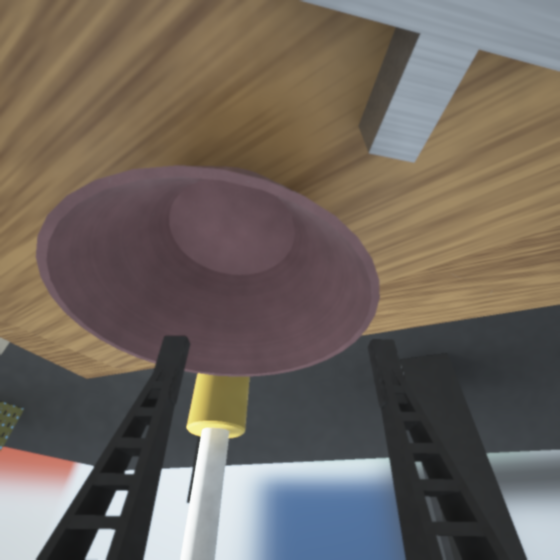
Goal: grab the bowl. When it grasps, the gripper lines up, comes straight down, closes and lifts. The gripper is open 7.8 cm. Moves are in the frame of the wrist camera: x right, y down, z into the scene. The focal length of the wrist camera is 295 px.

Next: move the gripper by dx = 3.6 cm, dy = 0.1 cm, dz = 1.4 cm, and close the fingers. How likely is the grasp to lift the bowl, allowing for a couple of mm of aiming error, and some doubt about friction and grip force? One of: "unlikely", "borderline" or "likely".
unlikely

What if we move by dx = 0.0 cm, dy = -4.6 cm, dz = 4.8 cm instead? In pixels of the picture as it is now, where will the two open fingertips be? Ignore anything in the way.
[214, 246] and [344, 248]

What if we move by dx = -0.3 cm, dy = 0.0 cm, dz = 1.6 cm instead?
[193, 332] and [353, 335]

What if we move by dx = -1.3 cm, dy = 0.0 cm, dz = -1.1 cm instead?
[148, 345] and [344, 348]

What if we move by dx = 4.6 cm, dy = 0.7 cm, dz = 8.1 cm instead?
[288, 326] and [398, 328]
